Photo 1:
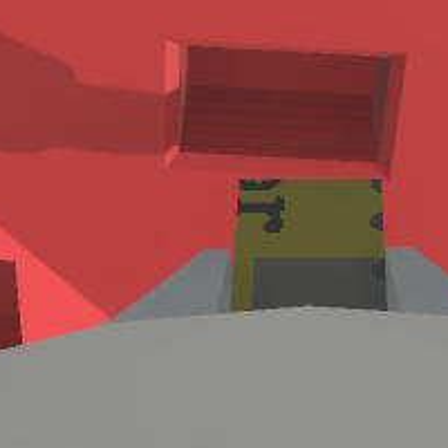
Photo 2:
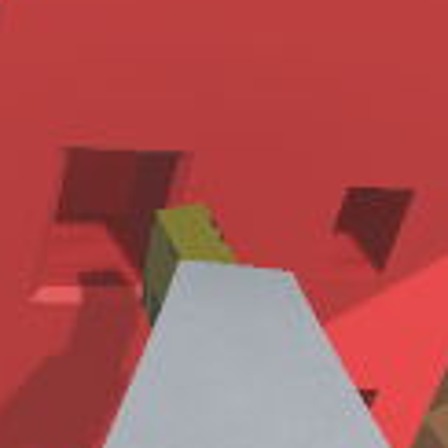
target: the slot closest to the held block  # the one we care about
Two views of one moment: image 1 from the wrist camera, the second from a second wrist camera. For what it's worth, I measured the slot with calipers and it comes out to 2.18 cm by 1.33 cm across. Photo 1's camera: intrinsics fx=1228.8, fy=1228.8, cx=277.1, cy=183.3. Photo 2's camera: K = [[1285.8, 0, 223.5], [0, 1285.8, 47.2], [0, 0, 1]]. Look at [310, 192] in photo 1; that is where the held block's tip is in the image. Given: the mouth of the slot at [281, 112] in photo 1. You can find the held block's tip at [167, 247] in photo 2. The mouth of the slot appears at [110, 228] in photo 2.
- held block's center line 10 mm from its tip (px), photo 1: [309, 266]
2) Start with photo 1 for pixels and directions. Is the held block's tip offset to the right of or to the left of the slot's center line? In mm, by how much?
3.0 mm right
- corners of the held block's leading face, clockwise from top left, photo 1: [249, 179], [371, 179], [369, 205], [251, 205]
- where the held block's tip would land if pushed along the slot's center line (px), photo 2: [157, 208]
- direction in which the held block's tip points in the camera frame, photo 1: [0.03, -0.72, 0.69]
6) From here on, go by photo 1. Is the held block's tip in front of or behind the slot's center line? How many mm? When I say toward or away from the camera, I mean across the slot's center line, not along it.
5.3 mm behind
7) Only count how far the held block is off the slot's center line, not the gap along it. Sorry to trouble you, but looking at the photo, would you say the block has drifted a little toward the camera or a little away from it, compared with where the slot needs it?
away
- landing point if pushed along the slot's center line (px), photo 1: [309, 154]
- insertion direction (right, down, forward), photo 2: [-0.23, -0.56, 0.79]
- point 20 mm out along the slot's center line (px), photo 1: [279, 230]
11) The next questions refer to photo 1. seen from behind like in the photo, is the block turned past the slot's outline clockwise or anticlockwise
anticlockwise
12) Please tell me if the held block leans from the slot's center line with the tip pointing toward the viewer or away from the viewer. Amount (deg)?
10 degrees toward
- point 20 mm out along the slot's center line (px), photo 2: [139, 353]
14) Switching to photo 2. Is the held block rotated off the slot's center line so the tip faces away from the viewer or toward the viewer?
toward
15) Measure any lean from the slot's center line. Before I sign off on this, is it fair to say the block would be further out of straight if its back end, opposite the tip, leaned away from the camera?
Yes
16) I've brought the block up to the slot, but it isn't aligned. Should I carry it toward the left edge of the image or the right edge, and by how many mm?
The left edge, 6.0 mm
